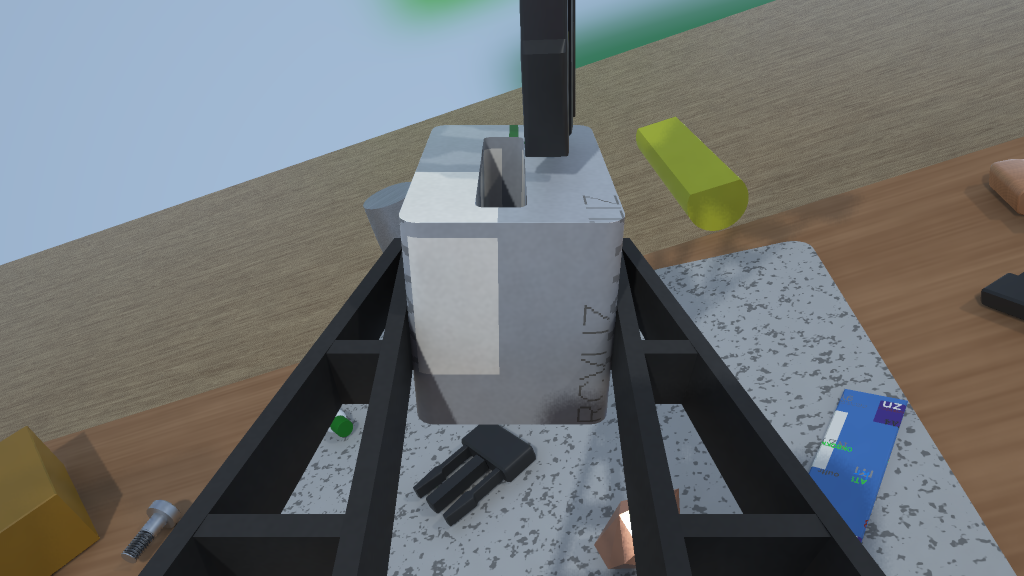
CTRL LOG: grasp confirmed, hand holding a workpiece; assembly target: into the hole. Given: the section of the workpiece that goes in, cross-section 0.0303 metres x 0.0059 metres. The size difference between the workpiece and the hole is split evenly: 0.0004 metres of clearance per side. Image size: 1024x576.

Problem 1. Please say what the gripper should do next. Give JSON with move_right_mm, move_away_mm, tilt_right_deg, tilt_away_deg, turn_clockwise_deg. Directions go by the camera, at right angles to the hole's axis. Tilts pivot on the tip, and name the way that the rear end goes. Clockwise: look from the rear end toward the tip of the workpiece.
{"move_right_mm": -7.5, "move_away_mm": -7.1, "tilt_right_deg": 3, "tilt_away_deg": -2, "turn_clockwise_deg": -7}
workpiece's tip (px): (553, 132)
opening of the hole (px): (502, 167)
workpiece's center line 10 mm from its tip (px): (552, 64)
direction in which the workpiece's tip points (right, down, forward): [0.05, 0.89, 0.45]
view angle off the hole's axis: 71°
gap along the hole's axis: 3.2 mm
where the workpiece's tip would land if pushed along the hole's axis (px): (552, 152)
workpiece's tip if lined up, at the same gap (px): (502, 146)
